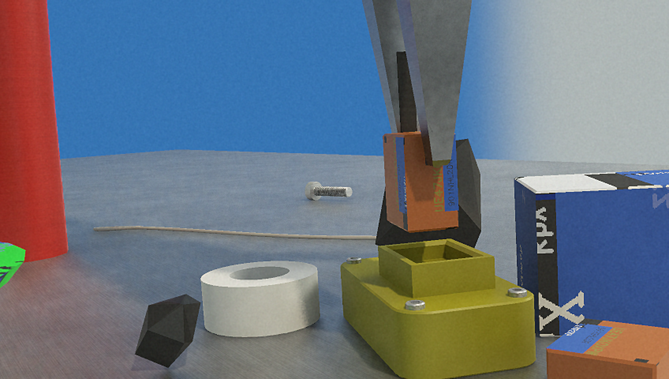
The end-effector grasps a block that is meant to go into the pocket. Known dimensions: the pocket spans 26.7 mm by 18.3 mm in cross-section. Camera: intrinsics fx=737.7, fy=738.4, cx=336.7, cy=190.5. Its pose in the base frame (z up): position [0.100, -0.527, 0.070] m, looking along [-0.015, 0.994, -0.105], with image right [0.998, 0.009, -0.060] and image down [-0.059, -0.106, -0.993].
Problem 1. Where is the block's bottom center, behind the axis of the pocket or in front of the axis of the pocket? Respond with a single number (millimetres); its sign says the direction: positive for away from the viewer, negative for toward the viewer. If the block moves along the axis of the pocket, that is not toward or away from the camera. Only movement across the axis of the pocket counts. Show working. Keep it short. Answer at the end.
Bottom at (421, 225), pocket at (432, 250)
Gap along the axis ≈ 8.1 mm
Pushed straight in, it lands at (423, 251)
Its miss has a component of 0.6 px toward the viewer
Scale that way ≈ 0.65 px/mm
Offset = 0.6 / 0.65 = 0.9 mm
Final answer: -0.9
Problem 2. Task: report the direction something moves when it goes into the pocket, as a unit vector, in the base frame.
[0.00, 0.00, -1.00]
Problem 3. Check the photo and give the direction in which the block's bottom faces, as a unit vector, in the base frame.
[0.00, 0.00, -1.00]
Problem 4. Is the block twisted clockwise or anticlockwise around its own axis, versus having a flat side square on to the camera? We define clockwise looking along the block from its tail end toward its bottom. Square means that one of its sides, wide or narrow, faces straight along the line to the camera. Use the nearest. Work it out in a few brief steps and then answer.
Across its bottom, its midline runs from (399, 227) to (443, 223)
Square to the camera, that would run from (398, 226) to (445, 224)
So it's rolled about 17° anticlockwise
Final answer: Anticlockwise
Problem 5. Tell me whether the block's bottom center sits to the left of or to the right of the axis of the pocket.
Left
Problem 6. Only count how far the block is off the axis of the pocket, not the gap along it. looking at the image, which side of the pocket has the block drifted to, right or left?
left
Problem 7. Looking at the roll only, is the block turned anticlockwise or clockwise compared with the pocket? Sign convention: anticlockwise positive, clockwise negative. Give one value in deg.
-3
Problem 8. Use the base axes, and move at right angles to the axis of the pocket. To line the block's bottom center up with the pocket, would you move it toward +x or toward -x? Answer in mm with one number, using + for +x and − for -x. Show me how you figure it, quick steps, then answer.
Move to the right ≈ 2.9 mm, along [0.99, -0.10, 0.00]
Move away from the viewer ≈ 1.0 mm, along [0.10, 0.99, 0.00]
x: 2.9 × 0.99 + 1.0 × 0.1 = 3.0 mm
Final answer: 3.0
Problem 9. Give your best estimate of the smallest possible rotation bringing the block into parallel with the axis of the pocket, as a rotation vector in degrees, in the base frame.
[0, 0, 0]
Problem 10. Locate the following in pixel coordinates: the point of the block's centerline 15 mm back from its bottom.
(419, 174)
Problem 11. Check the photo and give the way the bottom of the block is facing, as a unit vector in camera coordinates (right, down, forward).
[0.06, 0.99, 0.11]
